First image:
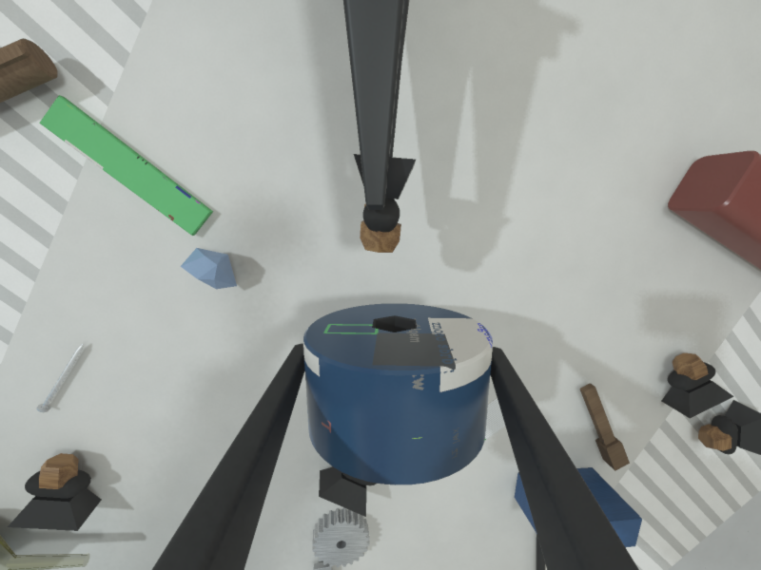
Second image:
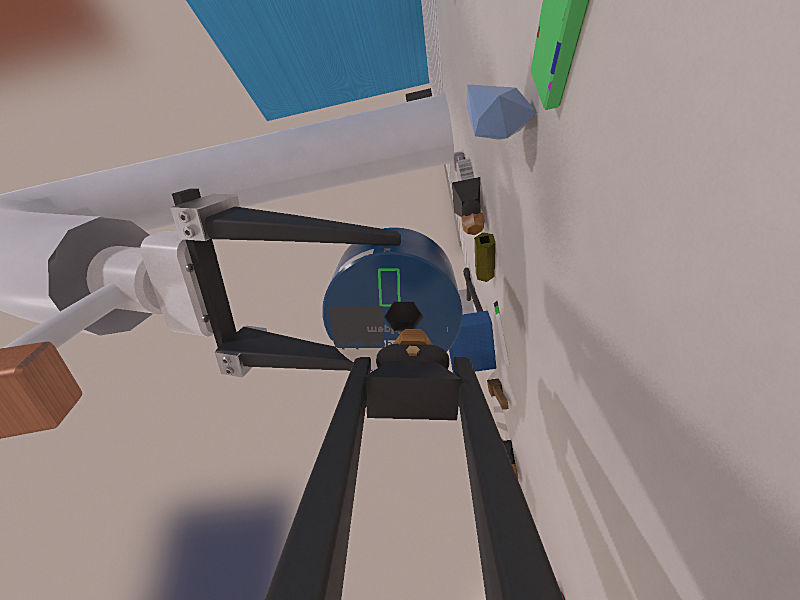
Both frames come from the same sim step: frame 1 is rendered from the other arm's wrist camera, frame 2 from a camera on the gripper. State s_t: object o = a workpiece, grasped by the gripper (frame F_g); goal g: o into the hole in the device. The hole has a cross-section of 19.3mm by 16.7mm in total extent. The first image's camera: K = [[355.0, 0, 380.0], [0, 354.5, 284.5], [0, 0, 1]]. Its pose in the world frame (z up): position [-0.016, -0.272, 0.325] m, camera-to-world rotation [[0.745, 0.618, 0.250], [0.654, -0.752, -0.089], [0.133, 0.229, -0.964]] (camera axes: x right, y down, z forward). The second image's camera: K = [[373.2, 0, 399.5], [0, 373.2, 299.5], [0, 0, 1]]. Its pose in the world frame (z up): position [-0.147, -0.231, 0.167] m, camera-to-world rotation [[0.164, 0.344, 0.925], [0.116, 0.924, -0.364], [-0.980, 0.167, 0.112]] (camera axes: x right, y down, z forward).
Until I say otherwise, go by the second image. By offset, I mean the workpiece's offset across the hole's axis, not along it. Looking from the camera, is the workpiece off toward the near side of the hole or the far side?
Near side
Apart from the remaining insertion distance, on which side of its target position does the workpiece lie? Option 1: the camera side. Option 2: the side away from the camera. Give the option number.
1
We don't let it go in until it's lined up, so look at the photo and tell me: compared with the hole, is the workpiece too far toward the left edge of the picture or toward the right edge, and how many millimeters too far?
Toward the right edge, 4.4 mm
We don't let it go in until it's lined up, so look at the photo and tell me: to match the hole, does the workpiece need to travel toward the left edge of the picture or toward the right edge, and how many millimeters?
Toward the left edge, 4.4 mm
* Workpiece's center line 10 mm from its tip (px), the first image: [381, 225]
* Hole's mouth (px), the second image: [403, 317]
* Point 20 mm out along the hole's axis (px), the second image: [403, 338]
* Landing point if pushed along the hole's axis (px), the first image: [379, 319]
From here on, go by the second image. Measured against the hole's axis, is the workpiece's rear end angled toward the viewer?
No
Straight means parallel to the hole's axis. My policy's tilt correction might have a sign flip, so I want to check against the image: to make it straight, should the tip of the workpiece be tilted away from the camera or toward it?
The tip should be tilted away from the camera.
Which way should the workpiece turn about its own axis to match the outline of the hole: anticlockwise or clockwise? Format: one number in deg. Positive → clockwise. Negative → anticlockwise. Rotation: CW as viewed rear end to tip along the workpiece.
-1.1
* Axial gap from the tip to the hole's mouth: 29.8 mm
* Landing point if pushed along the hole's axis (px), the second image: [412, 306]
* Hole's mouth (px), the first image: [394, 323]
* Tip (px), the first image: [379, 250]
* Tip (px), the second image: [412, 338]
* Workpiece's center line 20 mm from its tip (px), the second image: [412, 371]
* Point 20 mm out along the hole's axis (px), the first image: [394, 276]
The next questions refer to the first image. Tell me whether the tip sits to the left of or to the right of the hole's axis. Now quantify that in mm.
6.2 mm left
